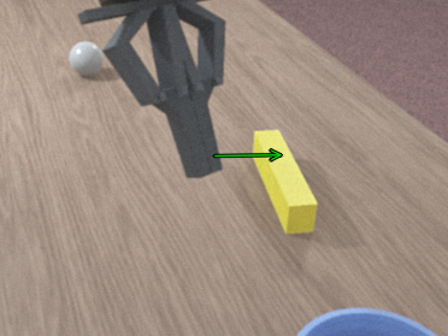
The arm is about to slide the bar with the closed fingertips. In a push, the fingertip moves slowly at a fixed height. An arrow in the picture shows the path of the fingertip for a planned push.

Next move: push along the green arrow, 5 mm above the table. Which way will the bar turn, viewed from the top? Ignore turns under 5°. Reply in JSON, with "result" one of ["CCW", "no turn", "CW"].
{"result": "CW"}
